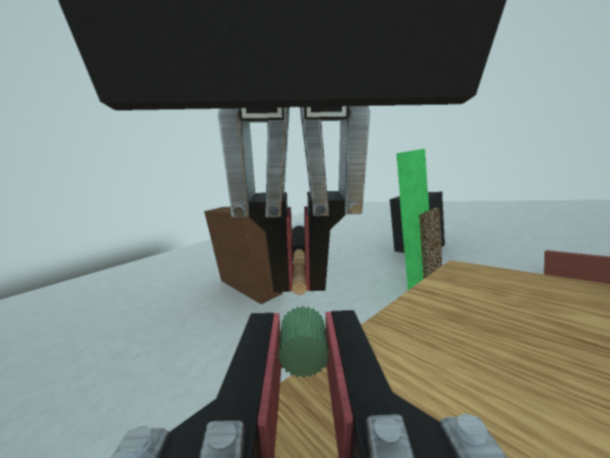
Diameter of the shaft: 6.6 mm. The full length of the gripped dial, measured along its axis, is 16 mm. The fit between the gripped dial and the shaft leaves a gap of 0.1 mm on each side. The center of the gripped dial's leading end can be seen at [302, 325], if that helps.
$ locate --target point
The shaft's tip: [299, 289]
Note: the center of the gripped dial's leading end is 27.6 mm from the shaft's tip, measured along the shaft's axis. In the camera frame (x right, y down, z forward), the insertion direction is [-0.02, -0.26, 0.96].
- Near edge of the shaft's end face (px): [299, 284]
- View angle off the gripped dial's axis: 35 degrees
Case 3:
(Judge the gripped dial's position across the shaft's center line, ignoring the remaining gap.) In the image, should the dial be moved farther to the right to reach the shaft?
No
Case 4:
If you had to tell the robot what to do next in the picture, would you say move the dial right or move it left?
I'd say move it left.
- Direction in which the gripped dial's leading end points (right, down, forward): [-0.02, -0.26, 0.96]
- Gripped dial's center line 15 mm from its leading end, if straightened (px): [303, 354]
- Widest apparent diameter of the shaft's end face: 11 px
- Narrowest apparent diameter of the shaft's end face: 10 px
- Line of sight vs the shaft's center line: 28 degrees
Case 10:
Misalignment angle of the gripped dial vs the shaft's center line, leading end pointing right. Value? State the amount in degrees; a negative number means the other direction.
0
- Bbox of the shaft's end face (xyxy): [293, 284, 304, 294]
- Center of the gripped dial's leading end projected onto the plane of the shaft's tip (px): [301, 288]
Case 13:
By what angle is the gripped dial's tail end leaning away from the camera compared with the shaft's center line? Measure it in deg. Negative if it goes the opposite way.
0
